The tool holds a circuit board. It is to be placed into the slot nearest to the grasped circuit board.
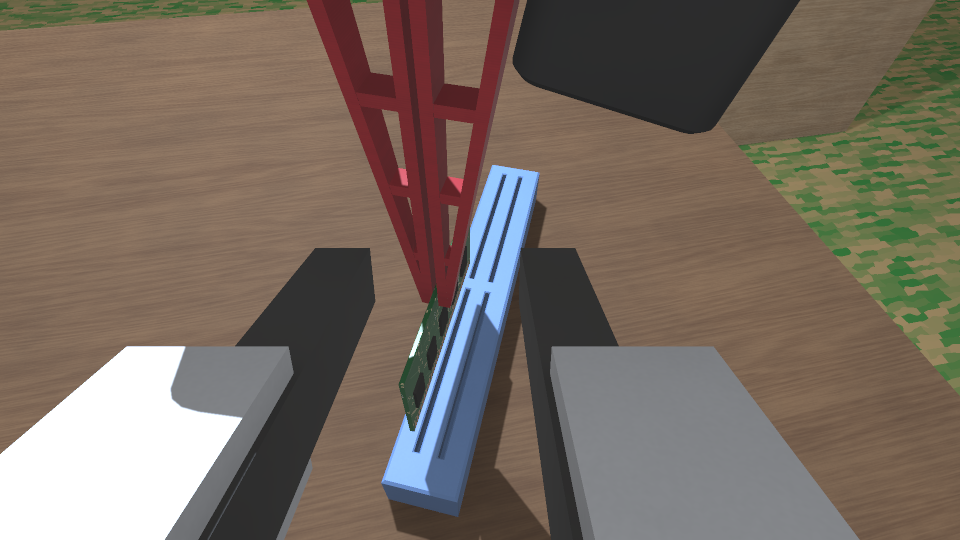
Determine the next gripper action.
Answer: It's lined up and straight, so slide it straight in.

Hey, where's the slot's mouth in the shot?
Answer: (445, 360)

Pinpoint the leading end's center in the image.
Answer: (443, 336)

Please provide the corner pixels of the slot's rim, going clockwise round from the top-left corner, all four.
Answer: (465, 290), (469, 291), (420, 449), (414, 447)

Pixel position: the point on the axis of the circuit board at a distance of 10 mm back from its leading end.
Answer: (442, 322)

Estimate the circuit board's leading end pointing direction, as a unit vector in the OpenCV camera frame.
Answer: [-0.02, 0.63, 0.78]

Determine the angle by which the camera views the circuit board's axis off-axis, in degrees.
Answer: 32

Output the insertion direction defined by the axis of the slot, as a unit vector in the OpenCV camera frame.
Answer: [-0.02, 0.63, 0.78]

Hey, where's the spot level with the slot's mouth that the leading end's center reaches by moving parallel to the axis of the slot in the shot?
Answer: (445, 360)

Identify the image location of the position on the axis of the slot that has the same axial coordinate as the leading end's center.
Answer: (443, 337)
